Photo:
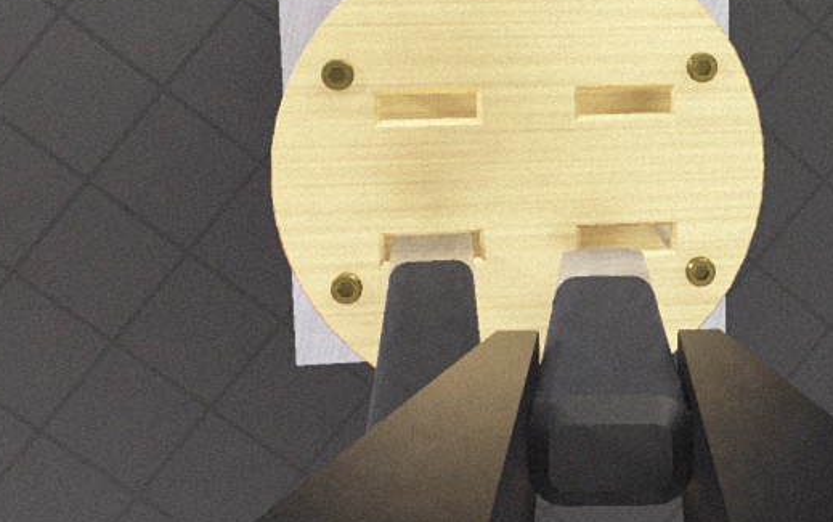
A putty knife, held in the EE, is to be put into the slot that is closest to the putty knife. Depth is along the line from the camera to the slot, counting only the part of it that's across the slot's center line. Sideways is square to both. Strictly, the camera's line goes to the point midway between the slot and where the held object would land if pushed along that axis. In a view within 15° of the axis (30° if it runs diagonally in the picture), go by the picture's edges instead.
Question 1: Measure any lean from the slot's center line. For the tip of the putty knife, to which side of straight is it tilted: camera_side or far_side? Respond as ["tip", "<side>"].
["tip", "far_side"]

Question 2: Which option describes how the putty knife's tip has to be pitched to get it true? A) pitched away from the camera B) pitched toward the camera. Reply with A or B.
B

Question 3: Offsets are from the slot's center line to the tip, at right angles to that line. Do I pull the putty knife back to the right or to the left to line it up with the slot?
right

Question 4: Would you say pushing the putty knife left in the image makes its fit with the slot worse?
Yes

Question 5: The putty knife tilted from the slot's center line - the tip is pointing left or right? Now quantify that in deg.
right, 3°

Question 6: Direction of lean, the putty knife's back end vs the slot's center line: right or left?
left
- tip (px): [602, 250]
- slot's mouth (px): [626, 240]
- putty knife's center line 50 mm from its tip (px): [604, 293]
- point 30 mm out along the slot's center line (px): [654, 283]
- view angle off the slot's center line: 17°
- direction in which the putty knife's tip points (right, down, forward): [-0.02, -0.03, 1.00]
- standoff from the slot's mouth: 0.7 mm
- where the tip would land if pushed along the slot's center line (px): [601, 250]
